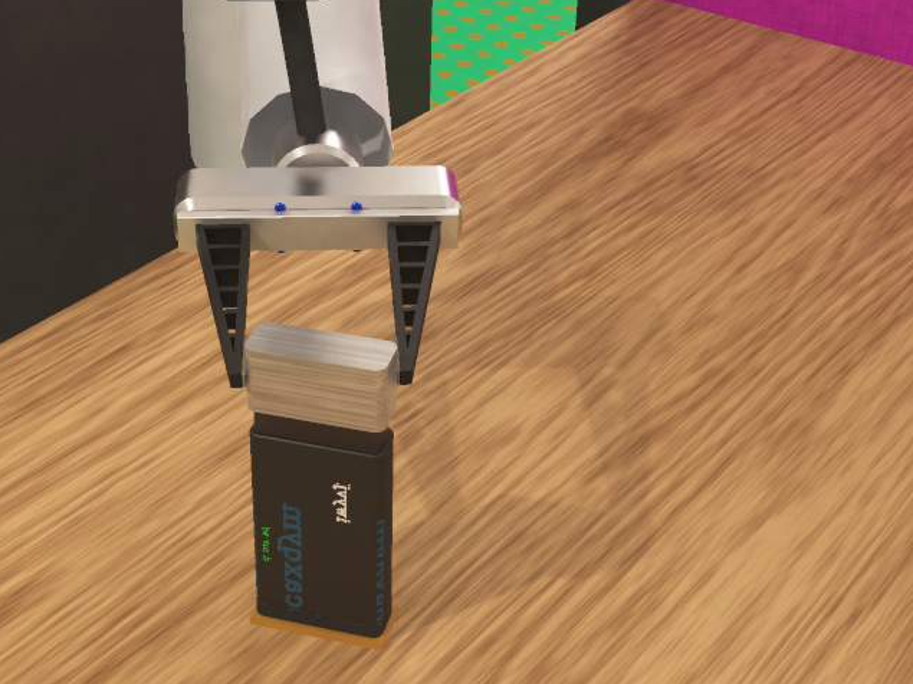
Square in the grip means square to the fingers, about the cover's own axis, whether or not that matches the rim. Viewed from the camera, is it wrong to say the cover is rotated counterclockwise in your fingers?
Yes

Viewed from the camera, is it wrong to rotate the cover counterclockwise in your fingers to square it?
No

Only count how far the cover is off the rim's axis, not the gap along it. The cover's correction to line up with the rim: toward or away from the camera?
Away

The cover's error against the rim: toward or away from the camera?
Toward

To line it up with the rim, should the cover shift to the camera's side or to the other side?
the other side
